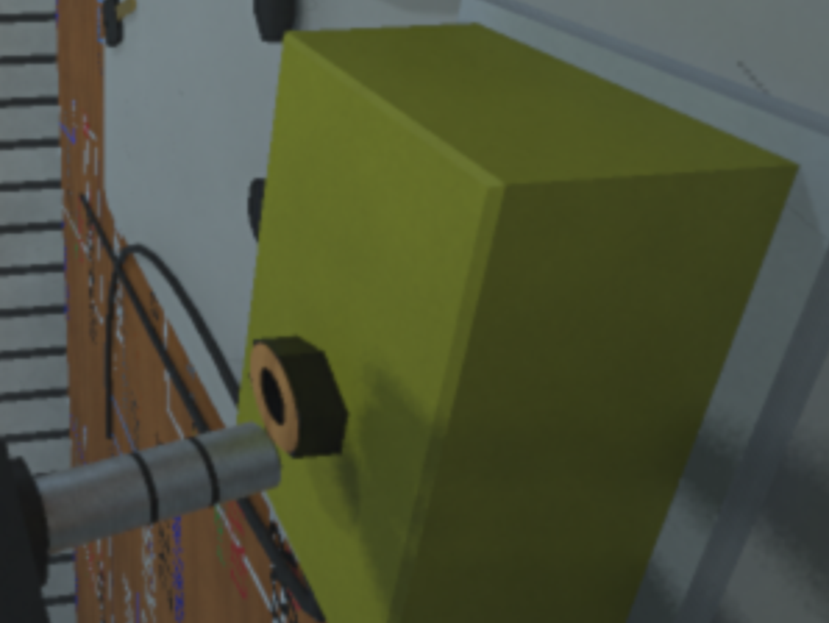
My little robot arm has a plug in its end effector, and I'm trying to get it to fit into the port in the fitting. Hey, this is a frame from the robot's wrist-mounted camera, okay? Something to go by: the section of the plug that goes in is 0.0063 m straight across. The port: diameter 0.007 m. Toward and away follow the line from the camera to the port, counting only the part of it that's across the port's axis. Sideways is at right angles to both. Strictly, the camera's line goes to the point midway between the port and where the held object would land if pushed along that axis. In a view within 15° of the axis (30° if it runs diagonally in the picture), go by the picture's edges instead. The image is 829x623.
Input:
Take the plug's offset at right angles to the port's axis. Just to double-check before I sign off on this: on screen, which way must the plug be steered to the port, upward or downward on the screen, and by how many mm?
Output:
Upward, 5.8 mm
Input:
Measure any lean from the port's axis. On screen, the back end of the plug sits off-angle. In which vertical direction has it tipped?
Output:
Down
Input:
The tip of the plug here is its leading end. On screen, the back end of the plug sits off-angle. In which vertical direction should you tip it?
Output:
Up
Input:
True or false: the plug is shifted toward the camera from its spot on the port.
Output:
True
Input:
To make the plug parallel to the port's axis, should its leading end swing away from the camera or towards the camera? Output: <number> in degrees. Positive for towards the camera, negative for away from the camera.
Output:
8.9
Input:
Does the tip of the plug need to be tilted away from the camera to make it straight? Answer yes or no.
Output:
no
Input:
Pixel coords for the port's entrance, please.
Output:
(272, 395)
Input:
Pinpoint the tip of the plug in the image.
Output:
(268, 452)
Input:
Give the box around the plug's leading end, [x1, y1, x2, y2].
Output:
[255, 429, 281, 475]
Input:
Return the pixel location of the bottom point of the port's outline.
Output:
(281, 425)
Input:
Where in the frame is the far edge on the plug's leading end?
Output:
(258, 452)
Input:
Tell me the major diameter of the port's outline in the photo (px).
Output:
61
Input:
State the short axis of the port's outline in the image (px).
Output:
19
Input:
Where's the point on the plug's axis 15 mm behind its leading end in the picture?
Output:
(156, 483)
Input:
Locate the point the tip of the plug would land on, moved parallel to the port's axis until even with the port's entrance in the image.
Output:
(339, 445)
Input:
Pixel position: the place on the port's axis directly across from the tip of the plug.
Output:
(212, 401)
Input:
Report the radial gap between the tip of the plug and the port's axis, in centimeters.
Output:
1.63
